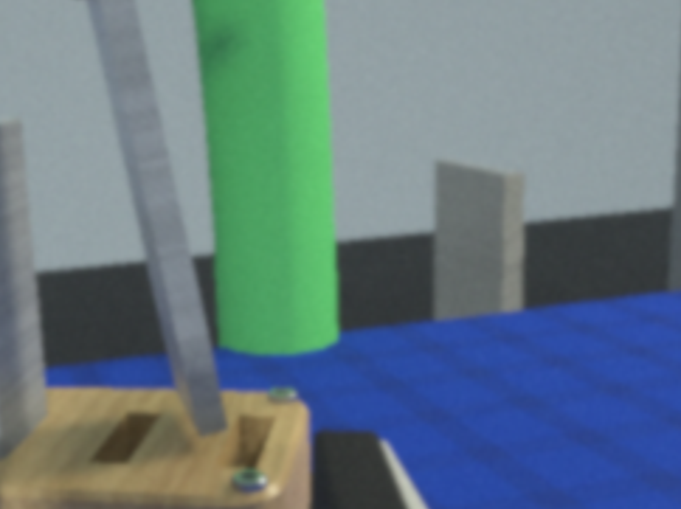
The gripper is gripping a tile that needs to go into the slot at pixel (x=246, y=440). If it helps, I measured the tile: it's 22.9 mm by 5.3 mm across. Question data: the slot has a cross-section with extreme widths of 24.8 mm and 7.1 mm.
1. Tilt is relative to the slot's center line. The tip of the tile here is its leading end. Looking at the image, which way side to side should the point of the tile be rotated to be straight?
Left
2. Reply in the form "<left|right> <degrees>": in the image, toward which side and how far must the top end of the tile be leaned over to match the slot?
right 9
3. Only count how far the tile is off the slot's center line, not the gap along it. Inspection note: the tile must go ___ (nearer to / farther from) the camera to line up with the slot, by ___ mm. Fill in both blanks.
Nearer to, 7.2 mm
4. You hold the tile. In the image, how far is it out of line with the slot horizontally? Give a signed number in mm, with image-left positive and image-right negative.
+7.9 mm
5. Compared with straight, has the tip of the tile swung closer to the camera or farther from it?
farther
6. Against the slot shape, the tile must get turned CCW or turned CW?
CW
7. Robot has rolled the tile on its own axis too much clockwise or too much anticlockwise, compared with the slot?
anticlockwise
